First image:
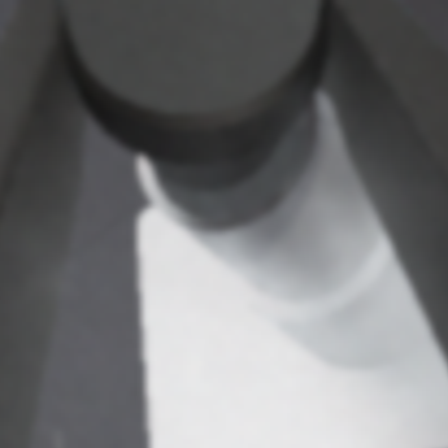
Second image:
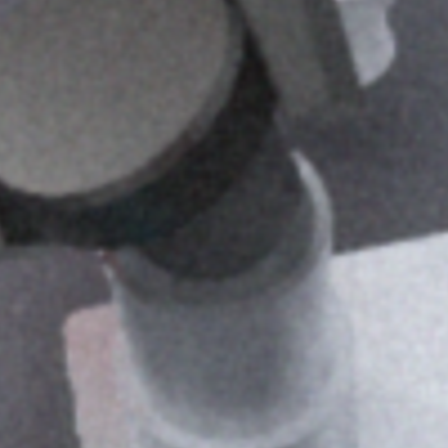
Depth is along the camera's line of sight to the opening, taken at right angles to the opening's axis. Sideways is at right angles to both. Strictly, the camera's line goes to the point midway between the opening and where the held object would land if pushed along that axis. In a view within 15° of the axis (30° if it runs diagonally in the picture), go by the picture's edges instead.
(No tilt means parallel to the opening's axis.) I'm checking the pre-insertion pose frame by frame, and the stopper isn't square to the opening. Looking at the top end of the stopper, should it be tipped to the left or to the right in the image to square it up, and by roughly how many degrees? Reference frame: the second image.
To the right, about 21°
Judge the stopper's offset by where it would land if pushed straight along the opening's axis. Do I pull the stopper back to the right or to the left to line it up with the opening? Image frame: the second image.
left
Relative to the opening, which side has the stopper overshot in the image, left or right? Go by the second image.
Right
